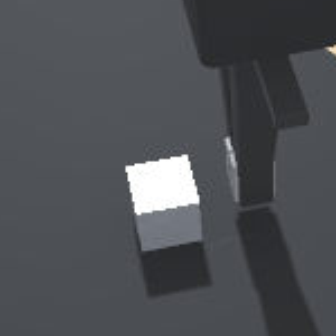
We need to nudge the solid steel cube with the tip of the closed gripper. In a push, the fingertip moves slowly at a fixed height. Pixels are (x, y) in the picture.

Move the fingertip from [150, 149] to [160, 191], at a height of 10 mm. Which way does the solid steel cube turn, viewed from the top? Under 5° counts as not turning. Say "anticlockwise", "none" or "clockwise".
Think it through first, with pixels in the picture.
In the picture, it goes mostly down.
The center of mass is at [164, 203].
The push's line passes through the center of mass.
Pushing down, through the center of mass, slides it with almost no turn.
Answer: none
